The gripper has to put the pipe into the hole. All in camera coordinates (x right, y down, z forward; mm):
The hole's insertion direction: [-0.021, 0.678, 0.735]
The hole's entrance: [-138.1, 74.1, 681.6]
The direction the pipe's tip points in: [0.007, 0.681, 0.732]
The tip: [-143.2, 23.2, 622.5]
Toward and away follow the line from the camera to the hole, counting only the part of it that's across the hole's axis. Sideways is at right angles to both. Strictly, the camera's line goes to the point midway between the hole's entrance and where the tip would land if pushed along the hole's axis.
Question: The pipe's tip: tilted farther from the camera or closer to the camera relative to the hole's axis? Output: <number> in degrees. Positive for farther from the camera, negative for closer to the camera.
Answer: -0.7
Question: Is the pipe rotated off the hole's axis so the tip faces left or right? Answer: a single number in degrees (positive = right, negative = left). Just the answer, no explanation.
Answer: 1.5
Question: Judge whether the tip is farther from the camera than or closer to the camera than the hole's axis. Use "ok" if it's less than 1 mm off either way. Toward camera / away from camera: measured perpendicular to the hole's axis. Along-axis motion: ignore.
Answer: ok
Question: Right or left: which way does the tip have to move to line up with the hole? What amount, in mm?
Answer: 7.1 mm right
